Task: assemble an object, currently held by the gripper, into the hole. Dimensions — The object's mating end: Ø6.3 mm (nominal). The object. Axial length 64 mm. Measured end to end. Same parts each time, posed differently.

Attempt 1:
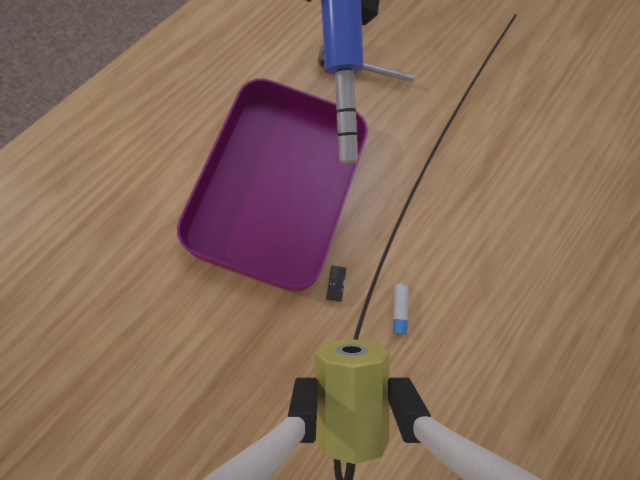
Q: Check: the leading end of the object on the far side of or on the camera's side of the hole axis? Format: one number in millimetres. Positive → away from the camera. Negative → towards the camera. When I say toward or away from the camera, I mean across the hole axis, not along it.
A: 3
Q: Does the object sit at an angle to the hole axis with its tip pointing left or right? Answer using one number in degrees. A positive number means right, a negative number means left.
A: 3
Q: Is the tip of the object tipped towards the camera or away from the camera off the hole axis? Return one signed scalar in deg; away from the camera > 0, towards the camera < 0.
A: 8
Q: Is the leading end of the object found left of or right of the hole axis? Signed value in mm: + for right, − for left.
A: -1
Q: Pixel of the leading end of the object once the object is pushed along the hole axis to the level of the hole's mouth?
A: [349, 346]
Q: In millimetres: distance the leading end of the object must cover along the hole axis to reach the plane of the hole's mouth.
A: 64 mm

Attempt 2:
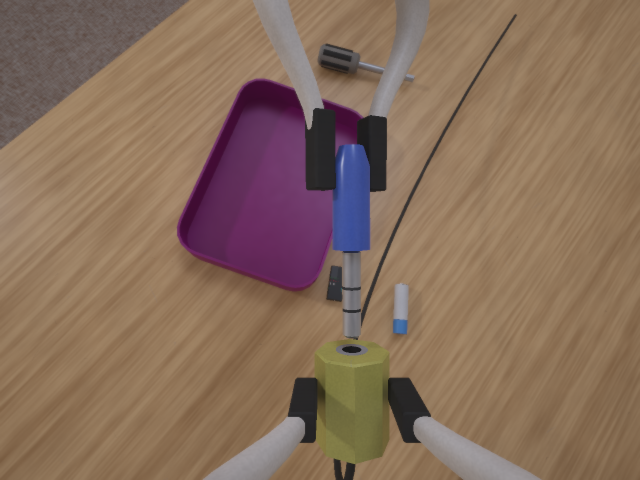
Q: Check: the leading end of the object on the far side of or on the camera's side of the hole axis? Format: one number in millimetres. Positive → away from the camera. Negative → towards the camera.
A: 0
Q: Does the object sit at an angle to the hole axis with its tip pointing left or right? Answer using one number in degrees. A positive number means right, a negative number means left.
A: 0
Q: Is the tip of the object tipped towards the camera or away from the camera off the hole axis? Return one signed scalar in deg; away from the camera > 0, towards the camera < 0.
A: 0
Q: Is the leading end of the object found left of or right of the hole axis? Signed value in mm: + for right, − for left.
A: 0
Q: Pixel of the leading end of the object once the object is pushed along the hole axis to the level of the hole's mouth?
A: [351, 349]
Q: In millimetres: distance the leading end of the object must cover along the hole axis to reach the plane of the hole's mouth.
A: 5 mm

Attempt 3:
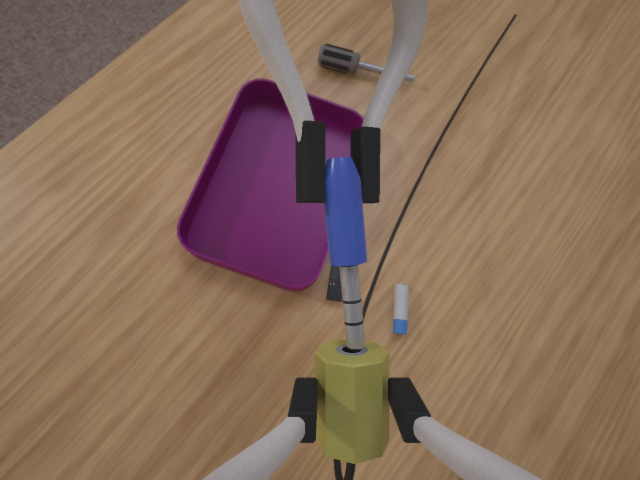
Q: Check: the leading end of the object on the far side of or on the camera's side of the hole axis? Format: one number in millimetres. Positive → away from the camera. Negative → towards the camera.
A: 0
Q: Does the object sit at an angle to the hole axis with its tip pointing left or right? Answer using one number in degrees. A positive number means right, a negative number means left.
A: 5
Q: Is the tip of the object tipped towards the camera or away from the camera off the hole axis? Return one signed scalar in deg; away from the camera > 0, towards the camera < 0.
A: 3
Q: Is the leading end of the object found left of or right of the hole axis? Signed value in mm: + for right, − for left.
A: 2
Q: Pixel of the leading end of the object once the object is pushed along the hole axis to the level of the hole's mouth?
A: [356, 349]
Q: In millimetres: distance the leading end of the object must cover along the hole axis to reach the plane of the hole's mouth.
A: 1 mm

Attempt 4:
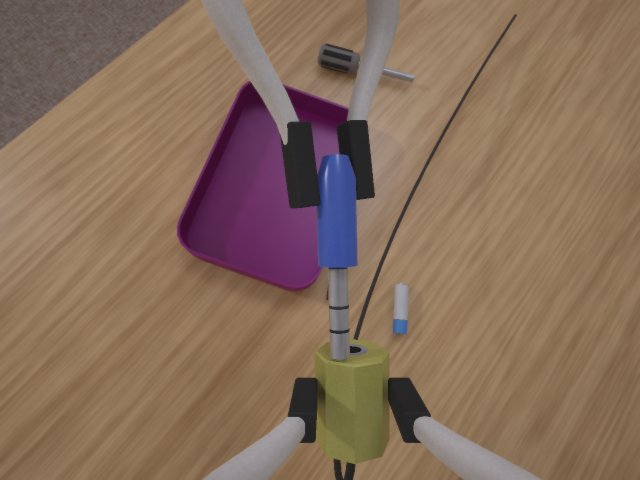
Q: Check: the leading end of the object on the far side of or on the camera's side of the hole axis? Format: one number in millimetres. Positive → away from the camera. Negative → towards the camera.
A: -9
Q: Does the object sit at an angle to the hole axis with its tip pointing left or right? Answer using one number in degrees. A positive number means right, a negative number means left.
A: 1
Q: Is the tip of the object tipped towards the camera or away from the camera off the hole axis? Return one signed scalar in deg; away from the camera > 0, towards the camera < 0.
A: -2
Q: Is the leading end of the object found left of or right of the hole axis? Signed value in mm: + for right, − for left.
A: -4
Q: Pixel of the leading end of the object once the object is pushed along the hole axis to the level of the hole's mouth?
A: [340, 359]
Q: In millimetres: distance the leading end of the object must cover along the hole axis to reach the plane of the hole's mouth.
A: 0 mm

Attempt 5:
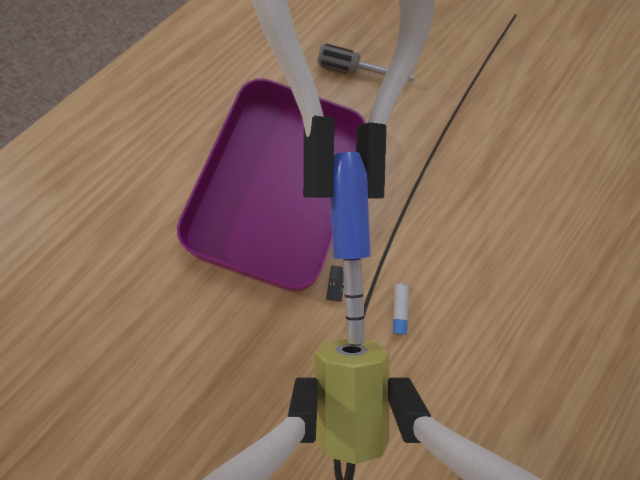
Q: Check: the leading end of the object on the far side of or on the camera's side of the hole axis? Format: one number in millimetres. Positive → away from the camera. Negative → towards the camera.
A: 0
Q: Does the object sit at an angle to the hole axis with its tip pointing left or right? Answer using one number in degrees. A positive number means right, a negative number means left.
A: 3
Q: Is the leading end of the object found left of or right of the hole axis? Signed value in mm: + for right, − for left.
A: 2
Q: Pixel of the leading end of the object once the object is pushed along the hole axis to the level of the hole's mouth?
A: [356, 350]
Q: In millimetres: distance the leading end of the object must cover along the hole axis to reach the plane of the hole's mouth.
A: 2 mm

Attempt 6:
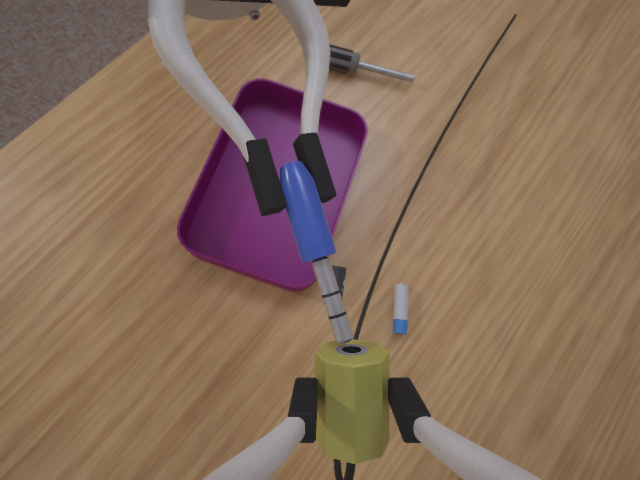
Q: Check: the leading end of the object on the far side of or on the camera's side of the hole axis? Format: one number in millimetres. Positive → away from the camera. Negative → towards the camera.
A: 0
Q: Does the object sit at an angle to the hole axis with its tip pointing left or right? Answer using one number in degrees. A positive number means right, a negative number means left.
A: 17
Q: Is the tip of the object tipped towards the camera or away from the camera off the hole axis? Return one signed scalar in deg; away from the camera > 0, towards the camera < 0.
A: -7
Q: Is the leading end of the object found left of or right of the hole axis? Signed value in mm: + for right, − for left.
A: -2
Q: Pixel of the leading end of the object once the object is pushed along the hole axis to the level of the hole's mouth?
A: [345, 349]
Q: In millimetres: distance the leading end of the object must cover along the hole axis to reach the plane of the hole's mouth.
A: 3 mm

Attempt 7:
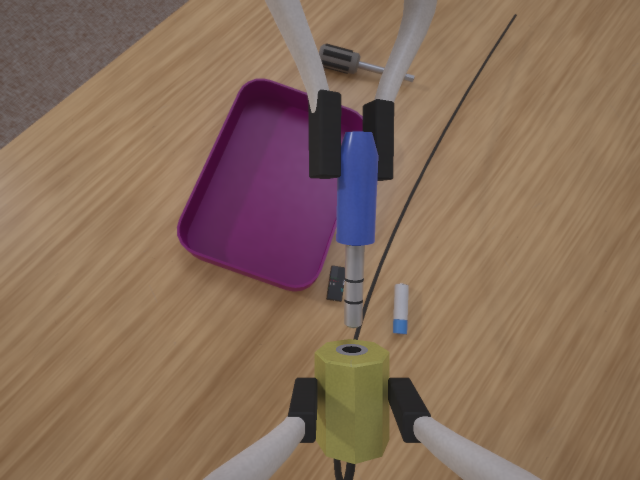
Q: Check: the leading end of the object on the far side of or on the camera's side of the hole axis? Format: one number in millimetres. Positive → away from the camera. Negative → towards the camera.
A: 1
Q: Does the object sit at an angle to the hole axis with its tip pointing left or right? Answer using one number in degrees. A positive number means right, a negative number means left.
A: -2
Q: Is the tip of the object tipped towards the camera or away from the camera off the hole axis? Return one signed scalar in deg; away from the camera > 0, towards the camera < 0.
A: 9
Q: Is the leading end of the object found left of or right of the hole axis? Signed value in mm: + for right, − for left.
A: 0
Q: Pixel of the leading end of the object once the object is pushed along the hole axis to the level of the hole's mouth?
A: [352, 348]
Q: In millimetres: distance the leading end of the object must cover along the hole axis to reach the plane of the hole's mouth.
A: 8 mm

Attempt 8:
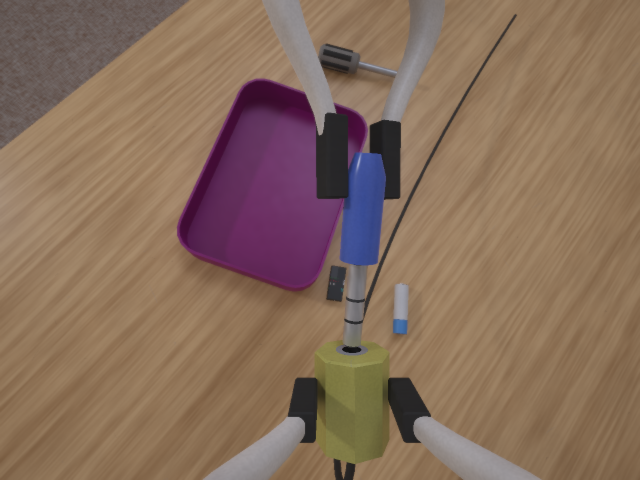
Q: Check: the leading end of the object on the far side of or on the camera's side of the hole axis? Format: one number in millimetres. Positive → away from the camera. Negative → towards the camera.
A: 0
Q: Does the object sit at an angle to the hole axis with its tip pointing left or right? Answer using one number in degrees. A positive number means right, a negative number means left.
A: -5
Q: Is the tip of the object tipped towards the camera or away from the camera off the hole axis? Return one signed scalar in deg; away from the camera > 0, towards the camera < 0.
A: 7
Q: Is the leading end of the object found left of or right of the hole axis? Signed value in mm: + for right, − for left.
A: 0
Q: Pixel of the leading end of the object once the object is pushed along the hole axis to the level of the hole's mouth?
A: [351, 349]
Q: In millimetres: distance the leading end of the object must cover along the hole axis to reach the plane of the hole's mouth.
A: 2 mm
